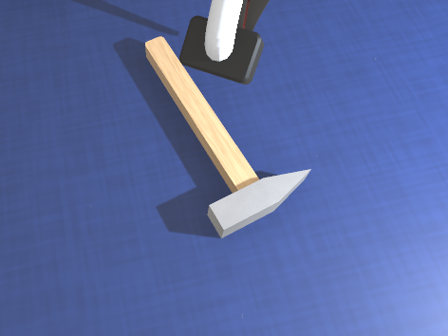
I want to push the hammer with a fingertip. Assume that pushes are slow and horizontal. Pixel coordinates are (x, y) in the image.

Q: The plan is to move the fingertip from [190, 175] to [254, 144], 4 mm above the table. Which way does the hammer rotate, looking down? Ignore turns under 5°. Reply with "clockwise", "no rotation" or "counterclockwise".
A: clockwise
